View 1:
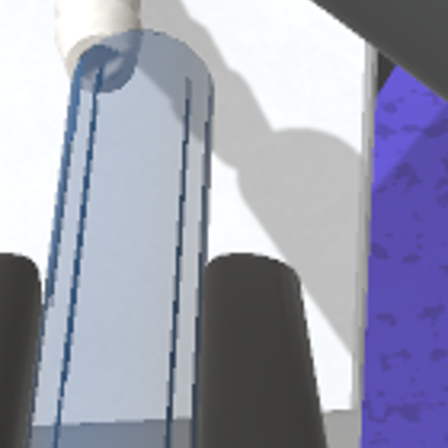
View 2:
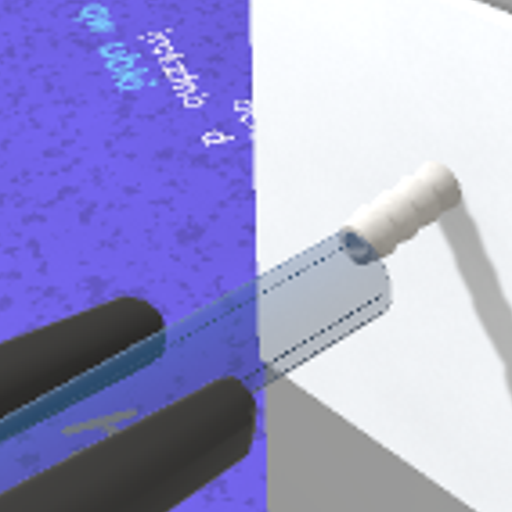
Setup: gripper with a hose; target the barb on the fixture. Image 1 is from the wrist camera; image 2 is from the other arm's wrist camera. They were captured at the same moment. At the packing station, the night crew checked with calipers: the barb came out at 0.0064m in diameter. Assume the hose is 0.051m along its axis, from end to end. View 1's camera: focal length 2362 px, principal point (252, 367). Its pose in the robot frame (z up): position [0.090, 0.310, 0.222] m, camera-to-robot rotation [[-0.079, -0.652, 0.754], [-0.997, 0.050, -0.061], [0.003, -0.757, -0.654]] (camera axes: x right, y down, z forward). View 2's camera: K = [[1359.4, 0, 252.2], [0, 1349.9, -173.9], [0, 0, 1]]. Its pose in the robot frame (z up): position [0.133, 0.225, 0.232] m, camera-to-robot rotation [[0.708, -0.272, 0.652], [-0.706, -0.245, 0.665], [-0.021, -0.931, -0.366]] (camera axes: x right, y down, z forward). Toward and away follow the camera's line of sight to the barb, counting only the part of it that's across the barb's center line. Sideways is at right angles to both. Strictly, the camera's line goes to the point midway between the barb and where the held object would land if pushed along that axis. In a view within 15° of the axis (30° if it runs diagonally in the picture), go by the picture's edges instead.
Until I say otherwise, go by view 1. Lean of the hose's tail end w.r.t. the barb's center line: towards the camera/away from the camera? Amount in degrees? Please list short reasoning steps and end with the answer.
If it were straight, the hose would be seen about 34° from end-on
It's seen about 33° from end-on
Its tail end leans 34 - 33 = 1° towards the camera, so its leading end points away from the camera
Final answer: towards, 1°

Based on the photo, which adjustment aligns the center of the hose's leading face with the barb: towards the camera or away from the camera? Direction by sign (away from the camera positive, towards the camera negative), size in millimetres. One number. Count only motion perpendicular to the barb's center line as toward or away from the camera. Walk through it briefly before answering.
View 1: leading end at (142, 89), barb at (100, 64)
View 2: leading end at (361, 272), barb at (354, 245)
Let g be the gap along the axis, d the offset away from view 1's camera, and s the offset to the right in view 1
s ≈ 2.9 mm
In view 1 it looks 1.9 mm out along the axis: 0.55 g + 0.83 d - 0.01 s = 1.9
In view 2 it looks 1.1 mm out along the axis: 0.81 g + 0.45 d - 0.38 s = 1.1
Solving: g = 2.3 mm, d = 0.8 mm
Final answer: -0.8
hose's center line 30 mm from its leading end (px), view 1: (119, 359)
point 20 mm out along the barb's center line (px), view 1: (110, 235)
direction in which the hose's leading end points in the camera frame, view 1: [0.01, -0.64, 0.77]
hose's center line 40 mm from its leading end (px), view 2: (62, 447)
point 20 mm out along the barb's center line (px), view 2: (231, 333)
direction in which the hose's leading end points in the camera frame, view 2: [0.77, -0.23, 0.60]
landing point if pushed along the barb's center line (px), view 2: (373, 263)
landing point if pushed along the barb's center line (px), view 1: (141, 73)

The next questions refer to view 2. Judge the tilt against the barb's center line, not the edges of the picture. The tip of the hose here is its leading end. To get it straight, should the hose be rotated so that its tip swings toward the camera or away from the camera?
Away from the camera

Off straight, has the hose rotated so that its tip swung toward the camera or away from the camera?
Toward the camera

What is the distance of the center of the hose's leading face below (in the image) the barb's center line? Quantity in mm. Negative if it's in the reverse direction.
2.8

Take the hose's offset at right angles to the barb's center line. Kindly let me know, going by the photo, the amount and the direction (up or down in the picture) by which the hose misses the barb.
Down, 2.8 mm
